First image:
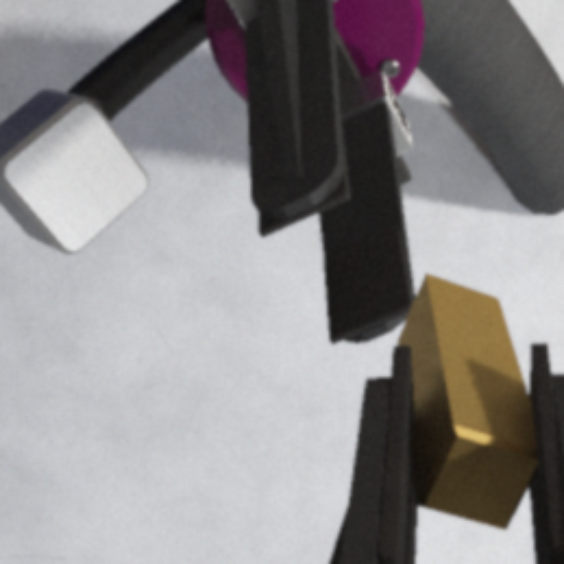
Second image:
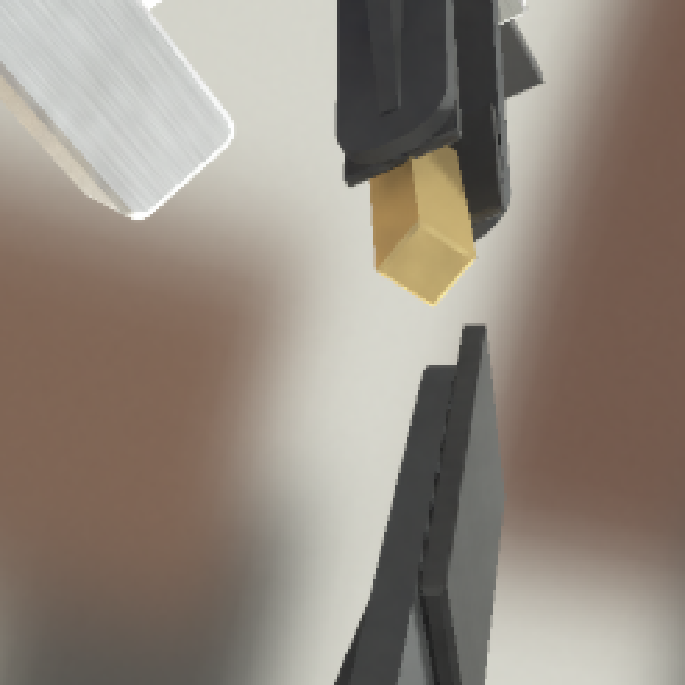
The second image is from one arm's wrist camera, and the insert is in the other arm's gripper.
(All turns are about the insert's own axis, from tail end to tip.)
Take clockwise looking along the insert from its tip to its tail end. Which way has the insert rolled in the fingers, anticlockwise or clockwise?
Anticlockwise
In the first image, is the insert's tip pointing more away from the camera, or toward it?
Away
